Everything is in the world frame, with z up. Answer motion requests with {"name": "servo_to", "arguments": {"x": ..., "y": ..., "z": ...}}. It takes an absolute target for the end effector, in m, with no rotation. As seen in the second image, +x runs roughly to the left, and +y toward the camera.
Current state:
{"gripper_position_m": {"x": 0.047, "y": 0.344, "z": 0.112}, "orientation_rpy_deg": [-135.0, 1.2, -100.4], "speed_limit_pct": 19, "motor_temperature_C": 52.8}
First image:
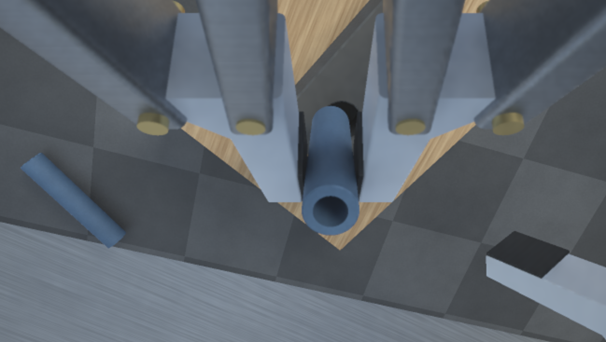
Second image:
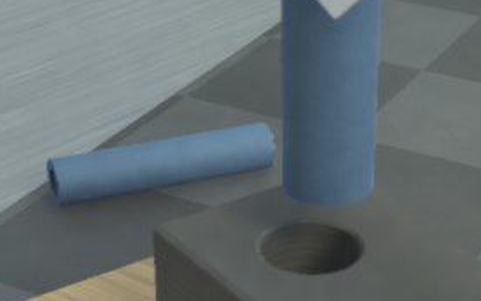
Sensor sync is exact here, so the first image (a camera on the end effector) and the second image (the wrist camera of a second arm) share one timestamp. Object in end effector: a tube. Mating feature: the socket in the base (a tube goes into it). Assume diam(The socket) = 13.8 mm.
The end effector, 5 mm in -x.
{"name": "servo_to", "arguments": {"x": 0.042, "y": 0.344, "z": 0.112}}
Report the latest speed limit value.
19%
